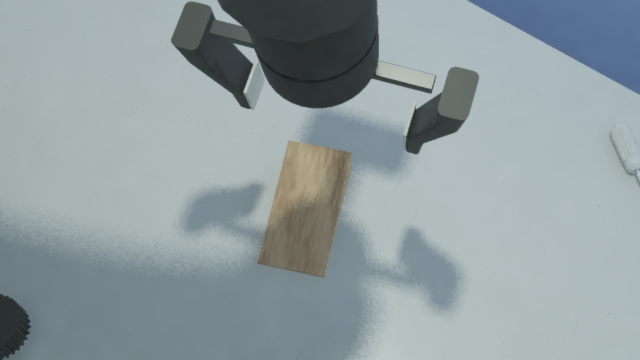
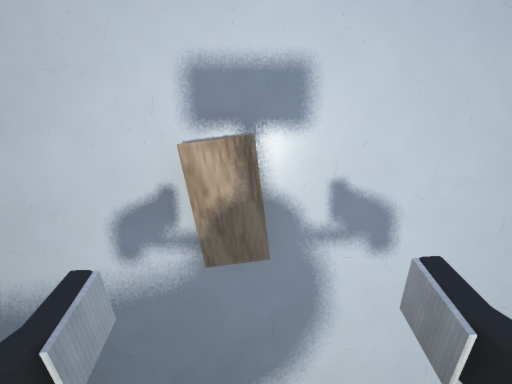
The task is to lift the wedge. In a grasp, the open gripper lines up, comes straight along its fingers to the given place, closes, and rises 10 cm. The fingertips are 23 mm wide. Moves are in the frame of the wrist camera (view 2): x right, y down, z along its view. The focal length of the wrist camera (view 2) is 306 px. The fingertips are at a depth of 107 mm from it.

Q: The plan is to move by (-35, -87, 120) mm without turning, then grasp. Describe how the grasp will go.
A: A finger catches its edge, and pushes it aside.

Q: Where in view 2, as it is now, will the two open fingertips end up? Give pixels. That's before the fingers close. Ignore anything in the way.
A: (138, 123) and (279, 118)

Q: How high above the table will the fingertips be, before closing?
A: 13 mm

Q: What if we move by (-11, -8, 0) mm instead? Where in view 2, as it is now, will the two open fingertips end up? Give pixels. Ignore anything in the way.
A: (76, 271) and (372, 259)

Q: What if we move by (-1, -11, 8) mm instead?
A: (116, 259) and (392, 248)
